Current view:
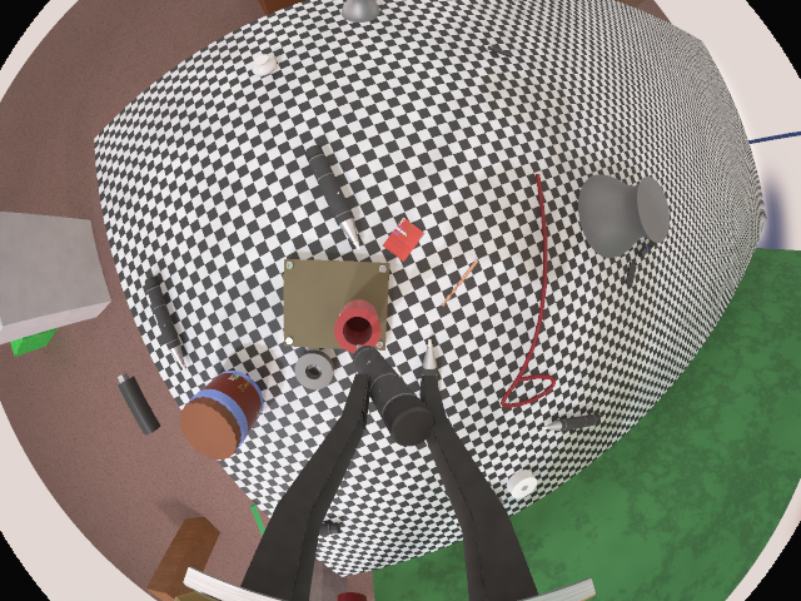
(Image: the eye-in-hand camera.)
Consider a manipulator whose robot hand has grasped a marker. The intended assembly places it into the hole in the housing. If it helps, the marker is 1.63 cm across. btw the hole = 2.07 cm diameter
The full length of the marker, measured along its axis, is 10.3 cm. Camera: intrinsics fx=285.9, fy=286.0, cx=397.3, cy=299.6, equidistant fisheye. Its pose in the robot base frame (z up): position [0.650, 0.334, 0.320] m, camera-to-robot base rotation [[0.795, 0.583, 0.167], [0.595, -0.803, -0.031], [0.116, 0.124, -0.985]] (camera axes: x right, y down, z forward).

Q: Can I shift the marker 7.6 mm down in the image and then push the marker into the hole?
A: No. That move goes the wrong way. Tilt the marker's rear end 11 deg left, pivoting on its leading end. Shift the marker 7.6 mm up in the image. Then push it straight in.

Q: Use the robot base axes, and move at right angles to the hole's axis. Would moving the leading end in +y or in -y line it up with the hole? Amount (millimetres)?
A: +y, 5.8 mm

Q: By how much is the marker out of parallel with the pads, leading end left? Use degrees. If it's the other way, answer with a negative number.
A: 18

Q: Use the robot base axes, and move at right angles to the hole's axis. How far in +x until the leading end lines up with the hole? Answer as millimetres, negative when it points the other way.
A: -4.8

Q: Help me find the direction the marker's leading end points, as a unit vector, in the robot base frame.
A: [-0.16, -0.11, -0.98]

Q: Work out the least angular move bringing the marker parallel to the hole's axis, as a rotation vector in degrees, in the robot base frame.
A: [6, -9, 0]

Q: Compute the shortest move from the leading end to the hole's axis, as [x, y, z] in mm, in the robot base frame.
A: [-4.8, 5.8, 0.0]
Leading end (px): [358, 345]
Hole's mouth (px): [357, 331]
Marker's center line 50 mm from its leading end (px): [376, 373]
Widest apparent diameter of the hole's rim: 30 px
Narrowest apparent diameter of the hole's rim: 29 px
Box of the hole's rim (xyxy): [342, 316, 372, 345]
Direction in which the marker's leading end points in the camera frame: [-0.31, -0.13, 0.94]

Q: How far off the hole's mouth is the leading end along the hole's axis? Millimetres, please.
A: Unclear when looking along the axis: about 0 to 20 mm. A side view would help.
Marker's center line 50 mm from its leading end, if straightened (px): [356, 374]
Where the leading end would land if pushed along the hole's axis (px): [358, 341]
